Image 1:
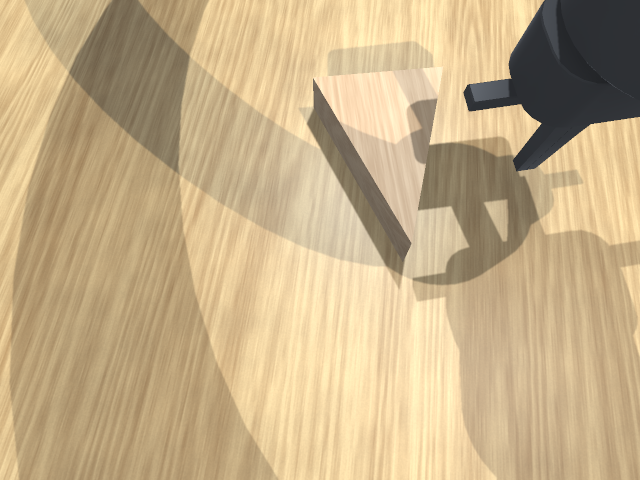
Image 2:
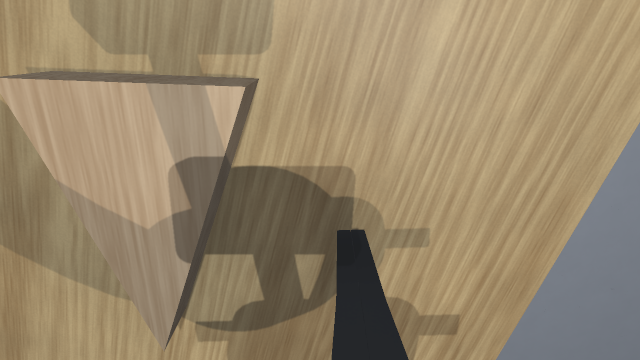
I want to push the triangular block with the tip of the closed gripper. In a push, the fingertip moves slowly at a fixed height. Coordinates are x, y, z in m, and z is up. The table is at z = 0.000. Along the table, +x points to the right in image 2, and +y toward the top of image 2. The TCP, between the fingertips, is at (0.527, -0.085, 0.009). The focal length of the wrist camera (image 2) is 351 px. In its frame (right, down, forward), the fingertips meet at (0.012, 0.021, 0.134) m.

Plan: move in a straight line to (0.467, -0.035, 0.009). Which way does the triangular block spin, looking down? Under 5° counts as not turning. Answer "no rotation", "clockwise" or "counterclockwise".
counterclockwise
